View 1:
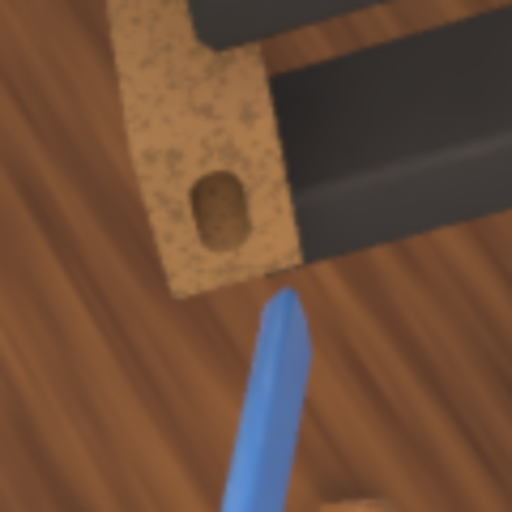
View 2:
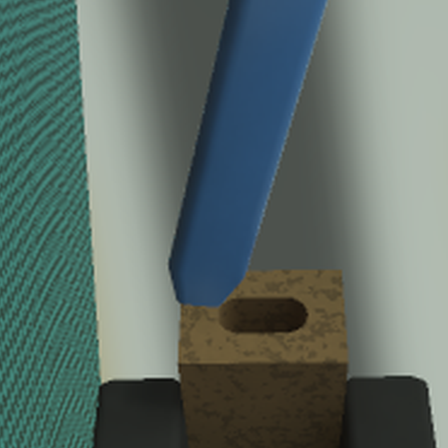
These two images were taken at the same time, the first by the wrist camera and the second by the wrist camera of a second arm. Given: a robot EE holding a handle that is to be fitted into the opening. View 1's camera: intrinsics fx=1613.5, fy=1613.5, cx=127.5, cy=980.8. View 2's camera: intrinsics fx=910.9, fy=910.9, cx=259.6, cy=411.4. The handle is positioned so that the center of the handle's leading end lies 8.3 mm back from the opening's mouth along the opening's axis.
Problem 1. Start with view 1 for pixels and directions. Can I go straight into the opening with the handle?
No. Tilt the handle's rear end 13.6 deg right and 15.5 deg away from the camera, pivoting on its leading end. Roll it 10.3 deg clockwise, as seen from its rear end. Shift the handle 5 mm left and 7 mm toward the camera. Then slide it straight in.

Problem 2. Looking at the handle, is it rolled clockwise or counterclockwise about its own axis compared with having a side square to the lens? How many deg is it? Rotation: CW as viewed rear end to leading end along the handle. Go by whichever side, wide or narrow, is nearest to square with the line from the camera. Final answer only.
Counterclockwise, 29.2 deg
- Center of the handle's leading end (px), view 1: (292, 309)
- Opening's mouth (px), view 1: (220, 213)
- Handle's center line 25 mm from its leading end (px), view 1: (261, 468)
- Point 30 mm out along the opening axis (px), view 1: (265, 451)
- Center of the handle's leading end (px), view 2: (198, 300)
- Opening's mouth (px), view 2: (262, 314)
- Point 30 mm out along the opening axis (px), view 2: (260, 93)
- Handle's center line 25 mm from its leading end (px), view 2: (259, 72)
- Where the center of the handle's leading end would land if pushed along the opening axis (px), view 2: (203, 349)
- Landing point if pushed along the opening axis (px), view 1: (280, 248)
